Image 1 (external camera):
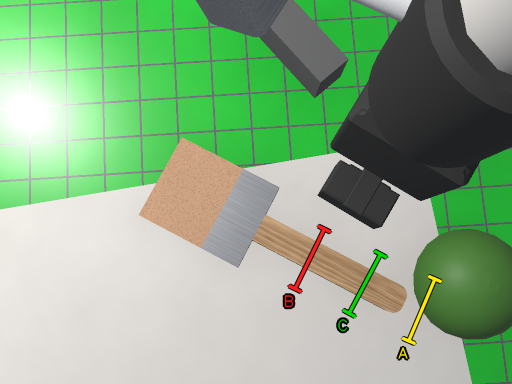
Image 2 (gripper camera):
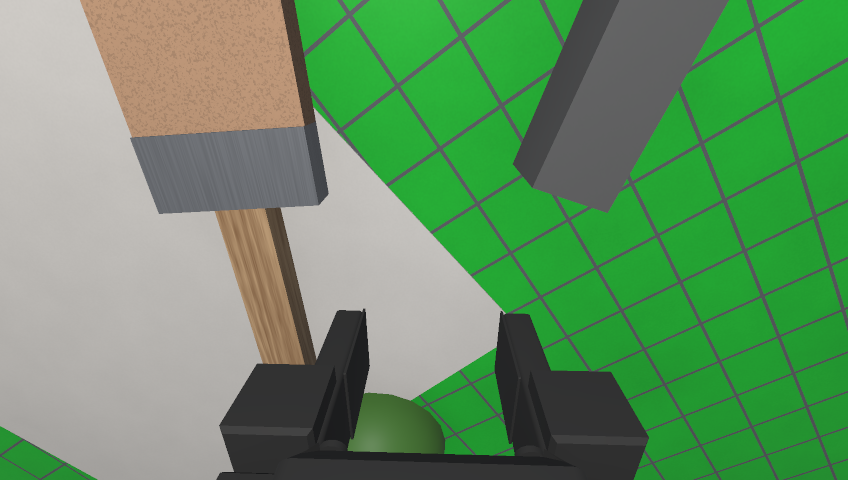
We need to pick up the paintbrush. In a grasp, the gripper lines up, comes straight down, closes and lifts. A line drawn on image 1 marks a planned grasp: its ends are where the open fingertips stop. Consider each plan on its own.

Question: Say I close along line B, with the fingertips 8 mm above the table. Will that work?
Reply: Yes

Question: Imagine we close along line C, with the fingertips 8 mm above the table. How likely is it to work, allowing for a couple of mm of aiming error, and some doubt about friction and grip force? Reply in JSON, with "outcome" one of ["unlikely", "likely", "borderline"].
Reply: {"outcome": "likely"}
